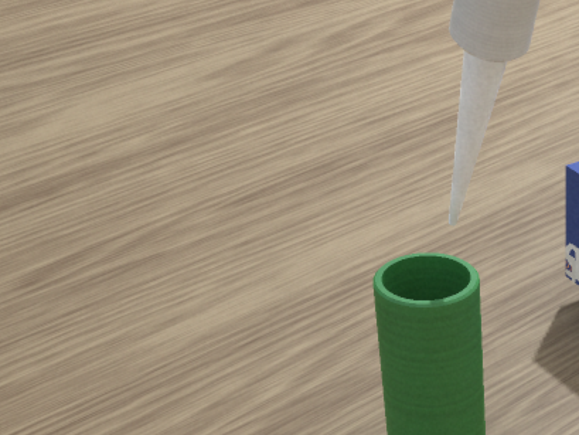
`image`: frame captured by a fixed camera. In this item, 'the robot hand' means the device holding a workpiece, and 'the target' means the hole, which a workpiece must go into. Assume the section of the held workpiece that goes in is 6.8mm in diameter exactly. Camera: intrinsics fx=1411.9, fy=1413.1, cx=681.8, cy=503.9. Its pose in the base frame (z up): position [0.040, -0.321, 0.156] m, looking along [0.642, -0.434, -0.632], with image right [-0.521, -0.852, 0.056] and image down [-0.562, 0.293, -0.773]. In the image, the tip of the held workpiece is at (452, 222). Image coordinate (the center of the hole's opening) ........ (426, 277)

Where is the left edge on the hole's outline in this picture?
(381, 279)
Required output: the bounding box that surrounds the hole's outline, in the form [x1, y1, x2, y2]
[381, 255, 470, 300]
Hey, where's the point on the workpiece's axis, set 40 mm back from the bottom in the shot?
(495, 6)
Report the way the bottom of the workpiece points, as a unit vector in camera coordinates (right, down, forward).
[-0.27, 0.62, 0.74]
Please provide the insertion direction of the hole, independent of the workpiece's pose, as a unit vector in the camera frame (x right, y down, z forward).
[-0.06, 0.77, 0.63]
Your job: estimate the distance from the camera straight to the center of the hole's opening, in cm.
23.7 cm
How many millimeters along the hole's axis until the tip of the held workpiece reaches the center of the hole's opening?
7 mm
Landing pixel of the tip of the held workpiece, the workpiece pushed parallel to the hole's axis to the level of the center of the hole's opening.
(454, 263)
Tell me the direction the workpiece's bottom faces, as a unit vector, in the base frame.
[0.27, 0.09, -0.96]
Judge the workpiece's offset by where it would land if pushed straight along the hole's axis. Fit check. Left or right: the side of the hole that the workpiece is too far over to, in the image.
Right
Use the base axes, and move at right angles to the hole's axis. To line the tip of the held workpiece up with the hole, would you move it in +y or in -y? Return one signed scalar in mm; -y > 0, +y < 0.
-6
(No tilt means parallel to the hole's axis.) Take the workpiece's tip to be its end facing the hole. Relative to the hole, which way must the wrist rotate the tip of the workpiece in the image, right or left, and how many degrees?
Right, 11 degrees
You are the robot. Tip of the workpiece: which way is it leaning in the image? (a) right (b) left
b
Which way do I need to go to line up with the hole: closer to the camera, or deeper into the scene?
Closer to the camera.
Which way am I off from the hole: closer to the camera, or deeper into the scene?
Deeper into the scene.
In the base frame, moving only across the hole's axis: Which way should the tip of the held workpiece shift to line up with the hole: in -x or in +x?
-x
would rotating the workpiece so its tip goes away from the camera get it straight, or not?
no
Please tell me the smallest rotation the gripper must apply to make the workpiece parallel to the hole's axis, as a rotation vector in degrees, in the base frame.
[-5, 15, 0]
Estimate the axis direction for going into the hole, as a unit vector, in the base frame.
[0.00, 0.00, -1.00]
